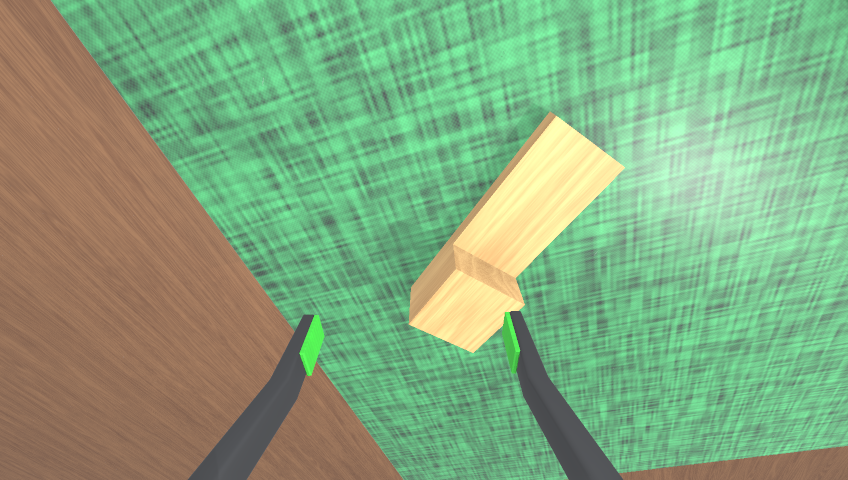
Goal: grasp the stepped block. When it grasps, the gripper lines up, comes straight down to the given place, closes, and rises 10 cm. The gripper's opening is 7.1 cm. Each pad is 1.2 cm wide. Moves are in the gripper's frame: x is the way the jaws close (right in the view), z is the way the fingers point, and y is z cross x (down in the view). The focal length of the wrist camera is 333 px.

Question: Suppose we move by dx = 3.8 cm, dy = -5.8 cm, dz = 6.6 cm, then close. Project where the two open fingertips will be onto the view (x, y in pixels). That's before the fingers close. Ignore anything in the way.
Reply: (415, 128) and (570, 123)

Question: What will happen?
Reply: The fingers miss it, and close on air.
